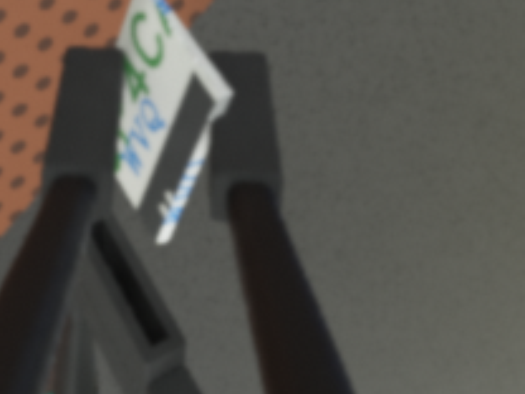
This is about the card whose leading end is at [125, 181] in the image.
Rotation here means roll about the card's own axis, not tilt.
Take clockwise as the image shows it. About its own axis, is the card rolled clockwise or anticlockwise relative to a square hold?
Anticlockwise
